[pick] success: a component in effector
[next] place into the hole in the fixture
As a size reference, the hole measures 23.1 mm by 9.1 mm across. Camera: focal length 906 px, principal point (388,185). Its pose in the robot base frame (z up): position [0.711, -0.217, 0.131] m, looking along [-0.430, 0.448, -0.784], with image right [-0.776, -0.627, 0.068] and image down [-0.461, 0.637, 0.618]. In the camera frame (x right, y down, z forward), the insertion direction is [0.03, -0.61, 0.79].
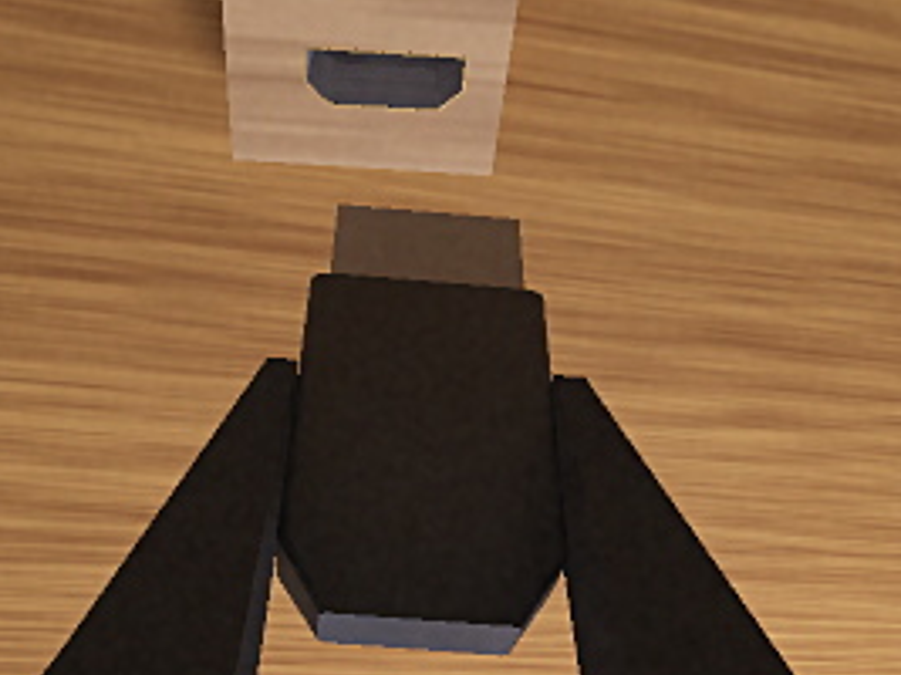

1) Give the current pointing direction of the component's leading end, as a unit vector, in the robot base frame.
[-0.01, -0.16, -0.99]
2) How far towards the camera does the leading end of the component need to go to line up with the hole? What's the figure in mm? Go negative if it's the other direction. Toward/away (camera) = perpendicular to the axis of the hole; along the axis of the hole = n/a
6.5
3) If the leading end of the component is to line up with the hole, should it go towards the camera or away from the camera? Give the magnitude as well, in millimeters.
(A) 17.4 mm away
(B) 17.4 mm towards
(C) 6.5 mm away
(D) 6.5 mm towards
D
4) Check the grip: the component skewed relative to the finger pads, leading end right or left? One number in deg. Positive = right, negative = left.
0
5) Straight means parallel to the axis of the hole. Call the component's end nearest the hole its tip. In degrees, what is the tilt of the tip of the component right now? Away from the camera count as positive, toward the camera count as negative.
-7°
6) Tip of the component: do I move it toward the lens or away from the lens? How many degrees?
Away from the lens, 7°
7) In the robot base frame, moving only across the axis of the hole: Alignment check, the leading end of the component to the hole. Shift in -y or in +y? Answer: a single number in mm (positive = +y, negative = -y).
-1.3
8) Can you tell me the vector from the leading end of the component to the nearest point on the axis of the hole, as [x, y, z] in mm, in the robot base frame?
[9.0, -1.3, -0.7]
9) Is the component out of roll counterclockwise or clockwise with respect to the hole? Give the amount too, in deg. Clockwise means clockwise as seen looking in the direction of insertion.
clockwise, 2°
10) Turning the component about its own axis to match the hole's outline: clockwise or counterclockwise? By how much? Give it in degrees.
counterclockwise, 2°
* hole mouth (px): (384,80)
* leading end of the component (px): (425,233)
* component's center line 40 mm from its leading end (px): (418,538)
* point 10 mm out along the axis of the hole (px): (381,118)
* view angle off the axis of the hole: 31°
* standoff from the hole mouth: 26.5 mm
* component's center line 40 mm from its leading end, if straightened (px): (424,512)
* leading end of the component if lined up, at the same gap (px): (376,192)
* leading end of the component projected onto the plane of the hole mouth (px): (425,119)
